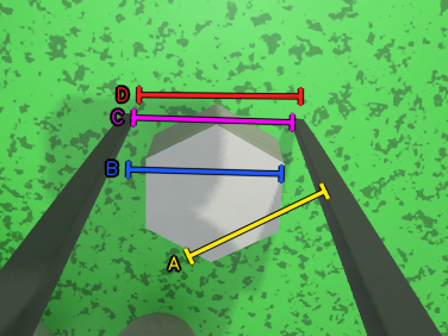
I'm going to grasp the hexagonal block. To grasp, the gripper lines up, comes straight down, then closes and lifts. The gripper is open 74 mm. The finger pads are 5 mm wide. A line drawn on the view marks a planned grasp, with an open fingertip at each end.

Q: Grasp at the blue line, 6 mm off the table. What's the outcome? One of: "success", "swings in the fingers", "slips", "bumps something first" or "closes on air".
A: success
